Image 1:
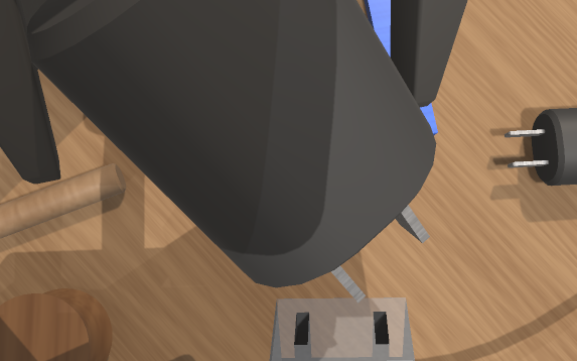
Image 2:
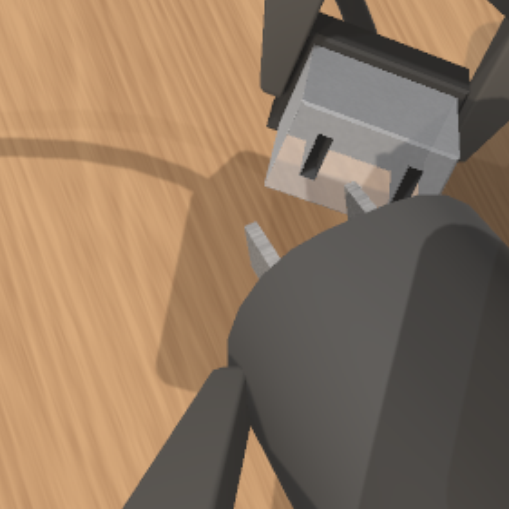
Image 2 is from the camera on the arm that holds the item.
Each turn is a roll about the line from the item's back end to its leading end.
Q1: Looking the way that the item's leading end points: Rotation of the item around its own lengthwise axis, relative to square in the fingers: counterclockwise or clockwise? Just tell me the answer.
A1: Counterclockwise
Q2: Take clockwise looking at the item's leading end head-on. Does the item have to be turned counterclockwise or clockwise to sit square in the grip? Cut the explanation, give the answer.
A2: Counterclockwise
